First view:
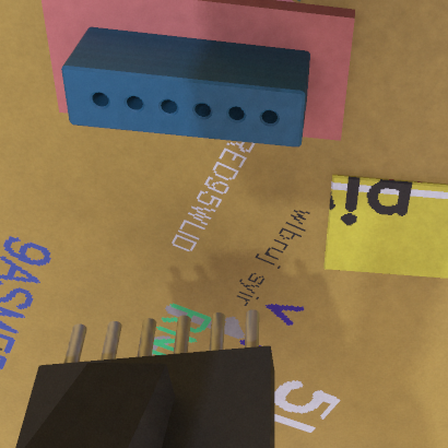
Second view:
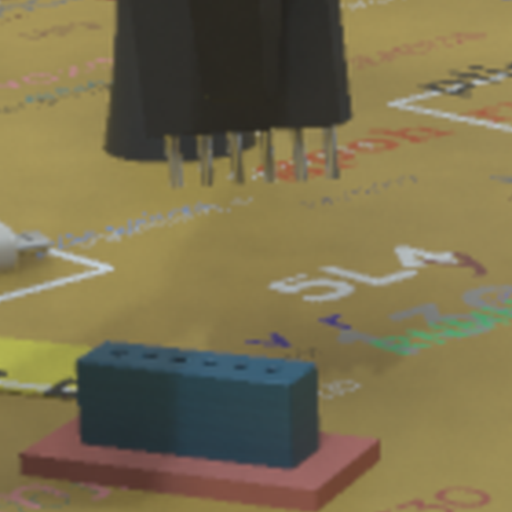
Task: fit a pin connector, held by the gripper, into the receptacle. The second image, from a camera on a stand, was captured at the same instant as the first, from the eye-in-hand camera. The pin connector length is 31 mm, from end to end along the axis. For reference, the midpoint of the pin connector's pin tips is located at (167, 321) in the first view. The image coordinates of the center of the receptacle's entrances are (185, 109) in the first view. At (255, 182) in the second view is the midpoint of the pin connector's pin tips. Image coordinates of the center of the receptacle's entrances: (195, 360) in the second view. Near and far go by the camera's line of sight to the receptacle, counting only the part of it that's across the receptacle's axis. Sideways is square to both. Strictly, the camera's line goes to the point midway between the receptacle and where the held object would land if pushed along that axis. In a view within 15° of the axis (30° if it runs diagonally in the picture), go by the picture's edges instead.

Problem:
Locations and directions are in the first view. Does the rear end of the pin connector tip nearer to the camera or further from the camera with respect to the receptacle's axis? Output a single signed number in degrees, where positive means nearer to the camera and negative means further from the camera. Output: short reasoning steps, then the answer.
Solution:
If it were straight, the pin connector would be seen about 49° from end-on
It's seen about 51° from end-on
Its rear end leans 51 - 49 = 2° further from the camera, so its leading end points nearer to the camera
So: -2

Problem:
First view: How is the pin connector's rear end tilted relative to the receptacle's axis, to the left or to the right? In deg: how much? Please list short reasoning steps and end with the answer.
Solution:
Leading end at (167, 321)
10 mm back along its center line: (159, 376)
If it were straight, that would be at (151, 374)
The difference has a component of 7.9 px to the right
At about 7.36 px/mm, that's 7.9 / 7.36 = 1.1 mm
Its rear end leans asin(1.1 / 10) = 6° that way, so its leading end points to the left
So: right, 6°

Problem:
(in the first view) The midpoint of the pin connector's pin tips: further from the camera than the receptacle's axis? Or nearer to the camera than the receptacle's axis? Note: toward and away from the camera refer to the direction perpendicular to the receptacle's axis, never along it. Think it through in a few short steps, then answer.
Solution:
The first view: leading end at (167, 321), receptacle at (185, 109)
The second view: leading end at (255, 182), receptacle at (195, 360)
Let g be the gap along the axis, d the offset away from the first view's camera, and s the offset to the right in the first view
s ≈ 6.8 mm
In the first view it looks 30.6 mm out along the axis: 0.55 g + 0.83 d - 0.04 s = 30.6
In the second view it looks 26.8 mm out along the axis: 0.95 g + 0.22 d + 0.21 s = 26.8
Solving: g = 21.4 mm, d = 23.0 mm
So: further

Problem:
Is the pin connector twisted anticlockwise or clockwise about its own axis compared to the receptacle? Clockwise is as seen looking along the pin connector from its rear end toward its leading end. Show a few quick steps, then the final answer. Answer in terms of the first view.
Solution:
Across its leading end, its midline runs from (75, 328) to (257, 313)
Matched to the receptacle, that would run from (72, 320) to (257, 321)
So it's rolled about 8° anticlockwise
So: anticlockwise
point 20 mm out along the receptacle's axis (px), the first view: (156, 188)
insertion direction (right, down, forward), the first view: [-0.01, -0.62, 0.78]
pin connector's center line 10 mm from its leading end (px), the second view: (247, 118)
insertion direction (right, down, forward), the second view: [0.04, 0.96, 0.27]
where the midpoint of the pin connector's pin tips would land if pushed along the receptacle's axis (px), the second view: (260, 315)
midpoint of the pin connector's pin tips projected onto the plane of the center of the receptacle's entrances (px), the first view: (193, 229)

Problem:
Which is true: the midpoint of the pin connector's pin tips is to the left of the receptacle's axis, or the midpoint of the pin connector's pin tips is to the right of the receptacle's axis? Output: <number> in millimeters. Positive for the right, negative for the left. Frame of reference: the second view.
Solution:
10.3
